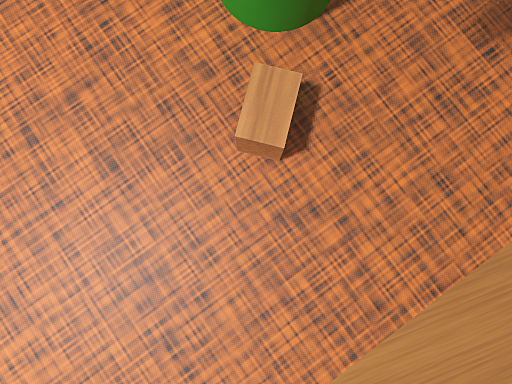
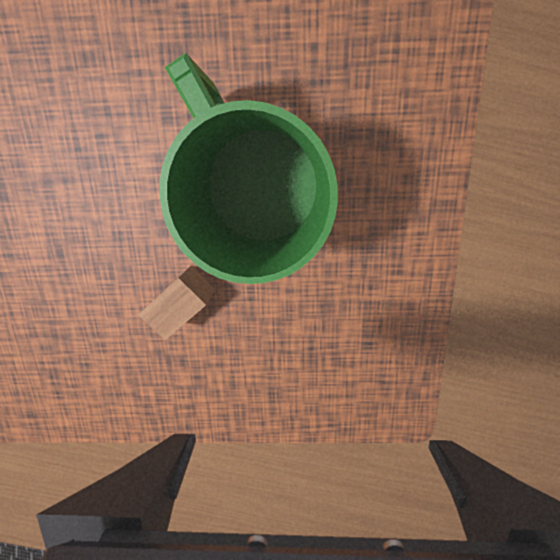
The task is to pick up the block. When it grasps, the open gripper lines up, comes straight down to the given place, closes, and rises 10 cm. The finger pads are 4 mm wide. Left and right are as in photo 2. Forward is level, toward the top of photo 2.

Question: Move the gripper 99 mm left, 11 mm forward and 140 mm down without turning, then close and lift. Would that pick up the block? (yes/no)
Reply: yes

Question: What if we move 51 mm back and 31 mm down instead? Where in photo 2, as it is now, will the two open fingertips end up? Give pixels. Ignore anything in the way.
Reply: (218, 472) and (393, 477)

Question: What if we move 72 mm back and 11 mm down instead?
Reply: (212, 537) and (400, 543)

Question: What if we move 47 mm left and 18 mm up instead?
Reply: (54, 470) and (313, 477)

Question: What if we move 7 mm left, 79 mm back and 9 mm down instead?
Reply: (199, 552) and (387, 558)
